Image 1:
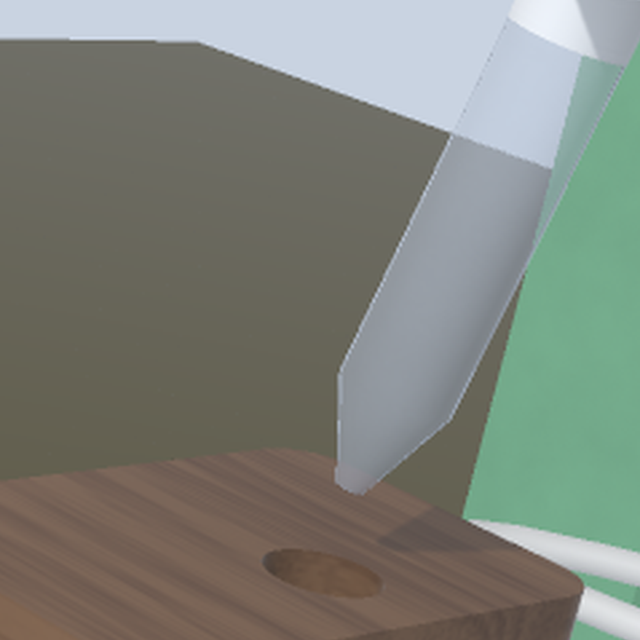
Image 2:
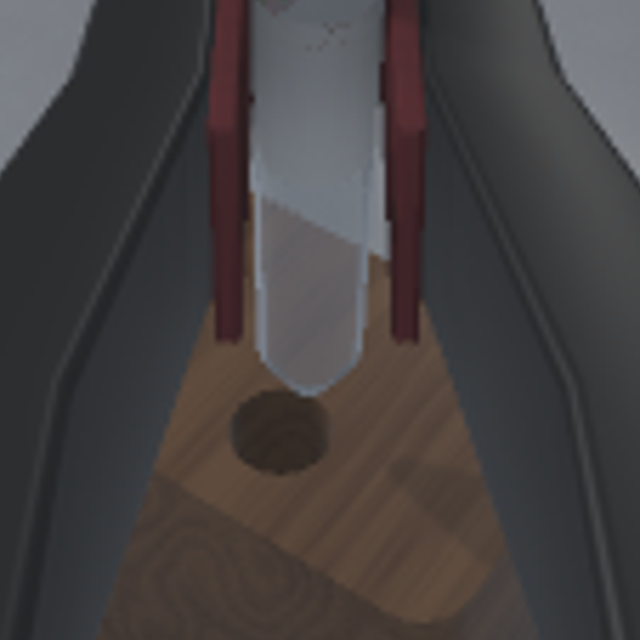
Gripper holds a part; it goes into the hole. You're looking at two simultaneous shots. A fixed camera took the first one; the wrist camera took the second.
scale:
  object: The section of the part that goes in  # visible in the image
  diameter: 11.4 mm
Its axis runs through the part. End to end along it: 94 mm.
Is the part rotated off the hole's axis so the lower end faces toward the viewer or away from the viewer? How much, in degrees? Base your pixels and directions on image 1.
0°

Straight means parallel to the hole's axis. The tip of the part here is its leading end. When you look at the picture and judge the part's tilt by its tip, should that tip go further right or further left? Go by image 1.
The tip should go further right.

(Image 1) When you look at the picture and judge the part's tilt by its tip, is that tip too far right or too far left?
The tip is too far left.

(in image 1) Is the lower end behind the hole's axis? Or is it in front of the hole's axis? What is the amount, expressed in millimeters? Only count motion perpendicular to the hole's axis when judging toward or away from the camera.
3.2 mm behind

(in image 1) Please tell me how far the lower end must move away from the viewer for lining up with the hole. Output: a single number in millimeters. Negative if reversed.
-3.2

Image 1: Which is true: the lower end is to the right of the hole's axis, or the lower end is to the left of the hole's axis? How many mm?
0.6 mm right

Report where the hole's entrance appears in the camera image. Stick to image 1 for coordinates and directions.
[323, 573]

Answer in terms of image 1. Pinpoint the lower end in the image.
[350, 487]

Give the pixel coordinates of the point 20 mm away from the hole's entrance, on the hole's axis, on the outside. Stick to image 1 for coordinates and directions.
[370, 377]

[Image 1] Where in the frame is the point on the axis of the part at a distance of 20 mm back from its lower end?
[439, 302]

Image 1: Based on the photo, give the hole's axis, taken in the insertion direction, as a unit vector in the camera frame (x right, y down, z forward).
[-0.15, 0.92, 0.36]

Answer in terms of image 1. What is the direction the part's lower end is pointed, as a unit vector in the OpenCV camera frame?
[-0.33, 0.86, 0.39]

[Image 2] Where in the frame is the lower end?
[309, 386]

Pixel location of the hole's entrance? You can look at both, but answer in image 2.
[280, 430]

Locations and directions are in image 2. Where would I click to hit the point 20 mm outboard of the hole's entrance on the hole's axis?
[279, 309]

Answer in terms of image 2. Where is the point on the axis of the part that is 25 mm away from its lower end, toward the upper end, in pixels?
[311, 263]

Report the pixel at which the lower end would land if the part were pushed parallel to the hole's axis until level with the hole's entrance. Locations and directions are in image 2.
[308, 433]

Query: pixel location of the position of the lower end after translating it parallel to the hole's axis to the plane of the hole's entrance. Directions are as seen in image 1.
[331, 564]
